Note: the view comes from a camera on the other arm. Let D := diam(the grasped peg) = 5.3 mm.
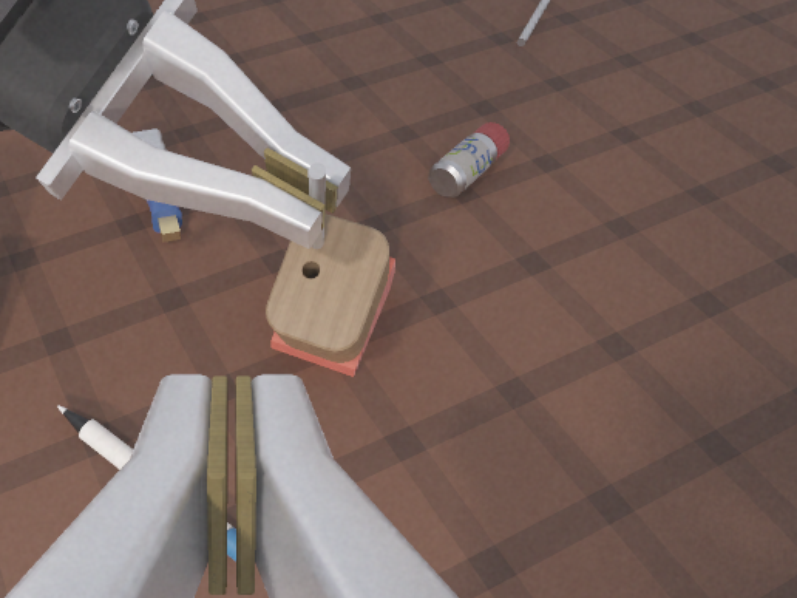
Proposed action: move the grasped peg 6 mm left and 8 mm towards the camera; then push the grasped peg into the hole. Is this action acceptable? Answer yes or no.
No. Swing the grasped peg's tail end 5.8° left, pivoting on its tip. Then make that move, and guide it straight in.
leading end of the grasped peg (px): (316, 242)
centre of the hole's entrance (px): (311, 269)
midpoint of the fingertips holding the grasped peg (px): (329, 209)
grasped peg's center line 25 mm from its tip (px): (317, 218)
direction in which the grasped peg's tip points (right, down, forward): [0.12, 0.20, 0.97]
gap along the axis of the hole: 6 mm
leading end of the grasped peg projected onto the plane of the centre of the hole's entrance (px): (318, 247)
